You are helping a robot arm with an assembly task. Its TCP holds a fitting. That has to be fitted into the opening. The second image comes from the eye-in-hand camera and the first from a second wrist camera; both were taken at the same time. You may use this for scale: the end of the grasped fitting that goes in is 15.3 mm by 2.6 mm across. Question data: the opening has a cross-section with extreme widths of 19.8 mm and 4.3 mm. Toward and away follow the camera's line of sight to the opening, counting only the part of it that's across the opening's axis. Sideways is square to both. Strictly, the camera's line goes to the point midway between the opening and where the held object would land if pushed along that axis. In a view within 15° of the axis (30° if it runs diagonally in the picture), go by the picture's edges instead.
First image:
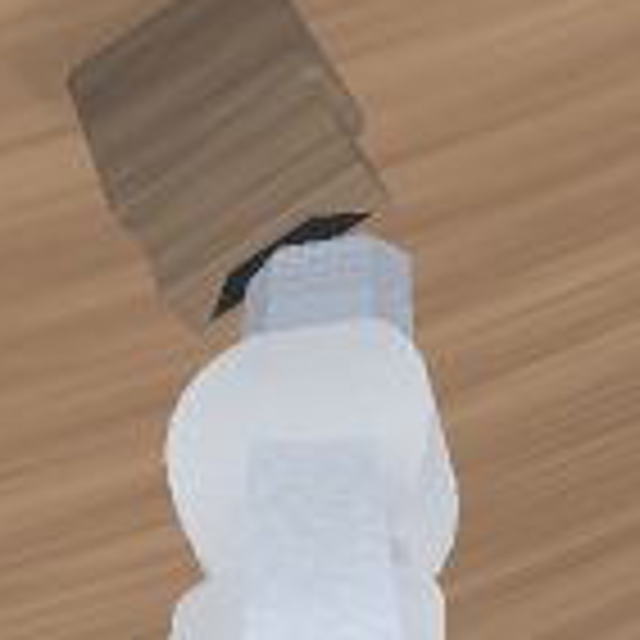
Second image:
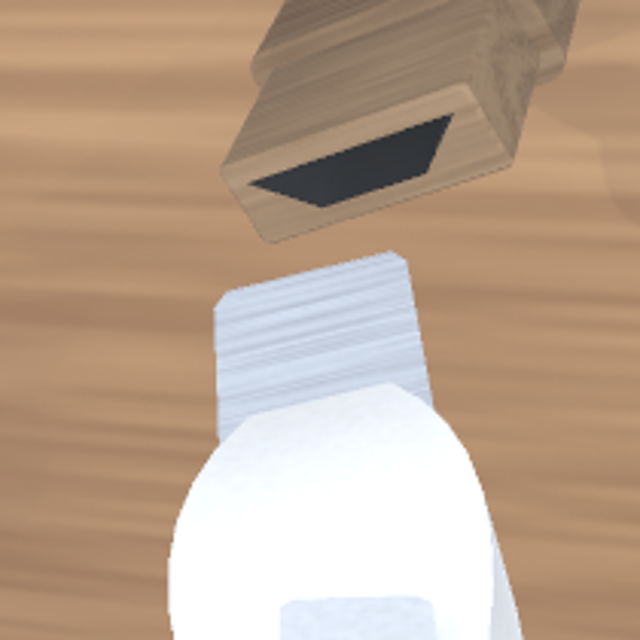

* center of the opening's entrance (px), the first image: (281, 256)
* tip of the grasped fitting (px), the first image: (325, 250)
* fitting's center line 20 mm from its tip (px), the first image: (318, 396)
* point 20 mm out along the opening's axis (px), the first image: (349, 393)
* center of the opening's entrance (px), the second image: (360, 170)
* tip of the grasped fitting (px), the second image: (312, 281)
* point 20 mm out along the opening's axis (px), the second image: (290, 343)
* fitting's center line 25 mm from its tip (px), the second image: (343, 559)
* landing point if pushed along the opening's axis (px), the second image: (335, 225)
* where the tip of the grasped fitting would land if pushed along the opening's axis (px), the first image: (302, 205)

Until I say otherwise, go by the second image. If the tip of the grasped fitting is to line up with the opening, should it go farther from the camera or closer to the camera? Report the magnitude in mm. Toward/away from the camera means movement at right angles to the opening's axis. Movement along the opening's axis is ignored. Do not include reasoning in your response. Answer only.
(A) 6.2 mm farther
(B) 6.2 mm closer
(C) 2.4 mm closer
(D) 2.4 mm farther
B

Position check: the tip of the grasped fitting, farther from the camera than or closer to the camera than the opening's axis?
farther

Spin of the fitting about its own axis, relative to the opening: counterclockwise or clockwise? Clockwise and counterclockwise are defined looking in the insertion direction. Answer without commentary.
clockwise

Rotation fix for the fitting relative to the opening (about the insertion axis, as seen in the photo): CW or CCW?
CCW

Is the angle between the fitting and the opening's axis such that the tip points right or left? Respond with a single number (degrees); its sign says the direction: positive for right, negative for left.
-20

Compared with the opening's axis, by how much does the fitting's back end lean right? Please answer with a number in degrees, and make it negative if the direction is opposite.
+20

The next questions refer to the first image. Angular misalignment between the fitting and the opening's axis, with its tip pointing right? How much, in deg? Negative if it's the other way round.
+18
